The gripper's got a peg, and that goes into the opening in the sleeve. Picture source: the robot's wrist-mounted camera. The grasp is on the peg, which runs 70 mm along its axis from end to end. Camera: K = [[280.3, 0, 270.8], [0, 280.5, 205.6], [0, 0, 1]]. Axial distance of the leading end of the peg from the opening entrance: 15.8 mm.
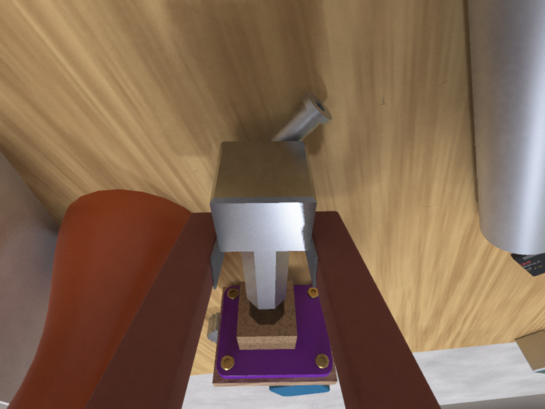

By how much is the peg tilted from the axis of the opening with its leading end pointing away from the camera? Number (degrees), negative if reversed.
0
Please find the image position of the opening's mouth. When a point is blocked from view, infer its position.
(266, 306)
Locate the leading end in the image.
(266, 291)
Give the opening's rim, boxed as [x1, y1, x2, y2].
[248, 290, 284, 324]
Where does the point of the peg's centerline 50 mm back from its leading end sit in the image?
(264, 216)
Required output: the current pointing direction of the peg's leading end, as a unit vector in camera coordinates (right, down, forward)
[0.00, 0.69, 0.72]
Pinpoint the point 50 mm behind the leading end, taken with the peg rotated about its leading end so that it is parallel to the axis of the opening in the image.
(264, 216)
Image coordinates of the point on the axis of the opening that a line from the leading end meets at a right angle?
(266, 291)
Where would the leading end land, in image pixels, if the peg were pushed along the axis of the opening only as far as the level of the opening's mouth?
(266, 306)
